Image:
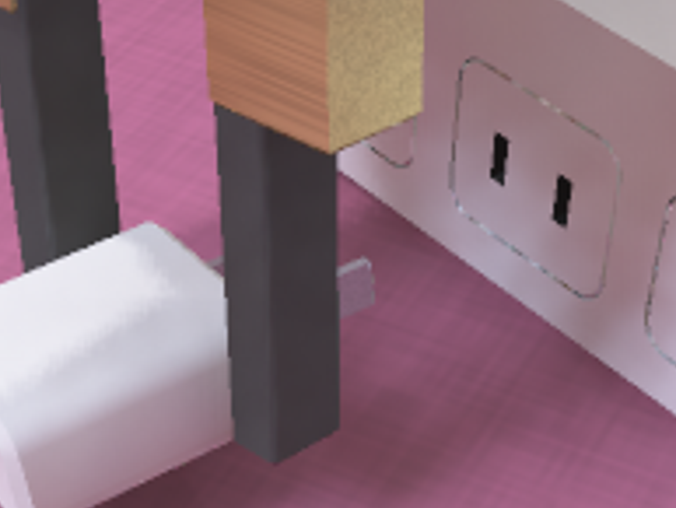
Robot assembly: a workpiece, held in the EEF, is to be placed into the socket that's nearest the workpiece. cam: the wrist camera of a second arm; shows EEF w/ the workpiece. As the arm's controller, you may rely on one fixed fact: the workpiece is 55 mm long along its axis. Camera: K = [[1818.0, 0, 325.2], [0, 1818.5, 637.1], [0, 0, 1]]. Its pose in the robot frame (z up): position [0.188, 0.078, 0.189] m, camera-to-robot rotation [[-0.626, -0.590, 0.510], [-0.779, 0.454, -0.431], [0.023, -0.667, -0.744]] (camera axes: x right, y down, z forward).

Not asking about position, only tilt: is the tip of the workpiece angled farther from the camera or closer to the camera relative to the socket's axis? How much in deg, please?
Closer, 7.4°

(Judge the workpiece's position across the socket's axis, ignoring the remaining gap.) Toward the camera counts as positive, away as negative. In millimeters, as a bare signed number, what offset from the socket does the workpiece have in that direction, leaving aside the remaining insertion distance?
1.5

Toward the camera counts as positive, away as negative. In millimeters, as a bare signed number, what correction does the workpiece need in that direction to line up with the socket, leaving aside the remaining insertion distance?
-1.5

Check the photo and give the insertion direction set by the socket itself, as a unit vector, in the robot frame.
[0.00, -1.00, 0.00]

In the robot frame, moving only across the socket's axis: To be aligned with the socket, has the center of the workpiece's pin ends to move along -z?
Yes

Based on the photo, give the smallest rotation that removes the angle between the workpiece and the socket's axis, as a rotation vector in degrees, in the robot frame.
[5, 0, 6]

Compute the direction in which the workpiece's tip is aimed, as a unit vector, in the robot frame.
[-0.10, -0.99, 0.08]

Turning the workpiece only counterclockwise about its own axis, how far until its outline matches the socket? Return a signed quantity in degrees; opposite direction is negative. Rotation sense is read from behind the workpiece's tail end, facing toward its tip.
-7.2
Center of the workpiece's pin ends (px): (344, 258)
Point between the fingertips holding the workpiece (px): (178, 378)
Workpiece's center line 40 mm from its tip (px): (72, 381)
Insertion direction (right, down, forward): [0.78, -0.45, 0.43]
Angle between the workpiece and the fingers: 96.9°
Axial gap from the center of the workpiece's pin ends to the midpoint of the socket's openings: 33.6 mm
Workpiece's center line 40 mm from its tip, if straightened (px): (86, 379)
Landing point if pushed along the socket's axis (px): (533, 169)
